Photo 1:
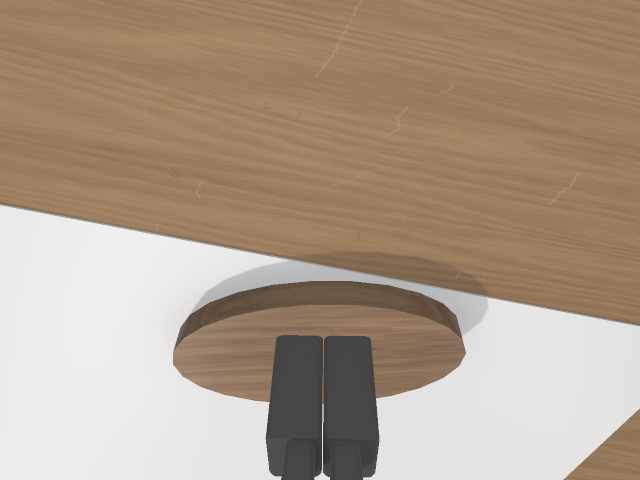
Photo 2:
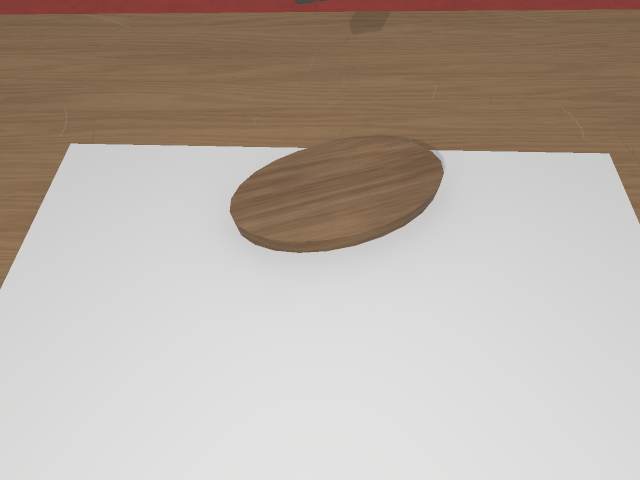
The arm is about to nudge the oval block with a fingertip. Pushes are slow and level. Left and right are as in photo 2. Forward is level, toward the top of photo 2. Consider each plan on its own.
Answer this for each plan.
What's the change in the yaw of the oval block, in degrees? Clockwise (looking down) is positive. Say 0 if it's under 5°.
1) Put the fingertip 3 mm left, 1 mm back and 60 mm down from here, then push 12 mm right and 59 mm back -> 0
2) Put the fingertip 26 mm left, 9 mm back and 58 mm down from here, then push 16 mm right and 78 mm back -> -42
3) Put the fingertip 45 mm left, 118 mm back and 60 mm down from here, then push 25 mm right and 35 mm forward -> 8
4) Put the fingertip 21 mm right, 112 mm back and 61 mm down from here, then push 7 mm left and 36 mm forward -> 0
